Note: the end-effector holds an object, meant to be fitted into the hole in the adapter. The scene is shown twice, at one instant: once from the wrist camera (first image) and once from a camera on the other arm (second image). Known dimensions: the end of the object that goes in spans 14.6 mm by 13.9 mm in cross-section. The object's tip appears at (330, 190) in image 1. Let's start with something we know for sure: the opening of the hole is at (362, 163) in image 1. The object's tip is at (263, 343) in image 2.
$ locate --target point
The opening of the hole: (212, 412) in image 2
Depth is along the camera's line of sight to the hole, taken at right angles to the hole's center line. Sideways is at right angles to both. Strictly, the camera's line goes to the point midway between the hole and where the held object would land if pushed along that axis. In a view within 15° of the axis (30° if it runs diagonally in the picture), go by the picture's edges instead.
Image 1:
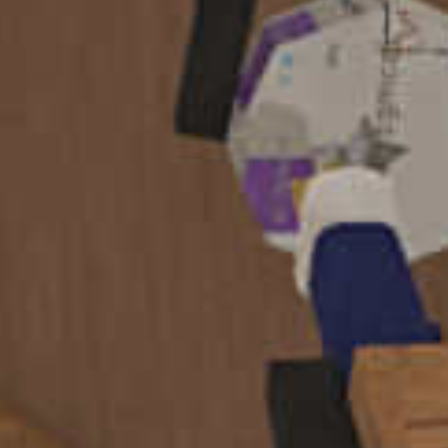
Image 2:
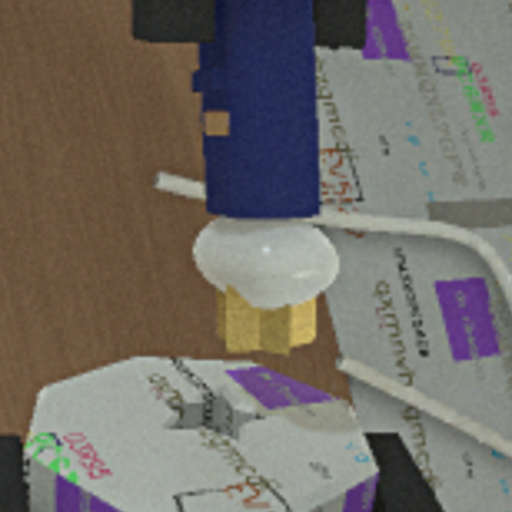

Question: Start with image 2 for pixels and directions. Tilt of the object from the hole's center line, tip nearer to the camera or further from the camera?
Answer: Nearer
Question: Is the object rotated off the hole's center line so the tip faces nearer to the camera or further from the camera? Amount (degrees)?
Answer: Nearer, 7 degrees
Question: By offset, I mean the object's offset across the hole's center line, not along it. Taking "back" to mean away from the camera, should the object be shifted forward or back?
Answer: forward
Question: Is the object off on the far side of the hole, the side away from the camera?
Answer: Yes
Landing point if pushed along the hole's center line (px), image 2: (257, 405)
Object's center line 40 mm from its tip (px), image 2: (256, 63)
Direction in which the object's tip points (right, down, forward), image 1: [-0.03, -0.67, 0.74]
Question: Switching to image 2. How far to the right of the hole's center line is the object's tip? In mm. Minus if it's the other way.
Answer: +6.5
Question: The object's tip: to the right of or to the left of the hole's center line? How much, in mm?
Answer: Right, 6.5 mm
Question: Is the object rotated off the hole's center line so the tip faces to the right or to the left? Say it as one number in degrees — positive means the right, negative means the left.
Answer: +5
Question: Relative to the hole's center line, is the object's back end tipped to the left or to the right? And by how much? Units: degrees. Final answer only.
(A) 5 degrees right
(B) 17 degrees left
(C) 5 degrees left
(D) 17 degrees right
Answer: C
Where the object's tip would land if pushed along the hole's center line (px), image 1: (319, 165)
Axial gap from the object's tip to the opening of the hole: 9.9 mm
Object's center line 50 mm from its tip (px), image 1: (397, 414)
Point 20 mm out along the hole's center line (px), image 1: (388, 218)
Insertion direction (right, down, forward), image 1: [-0.01, -0.54, 0.84]
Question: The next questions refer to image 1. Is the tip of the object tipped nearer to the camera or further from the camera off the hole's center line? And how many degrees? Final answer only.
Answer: Nearer, 8 degrees
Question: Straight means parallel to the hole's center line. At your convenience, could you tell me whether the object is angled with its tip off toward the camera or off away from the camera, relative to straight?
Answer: Toward
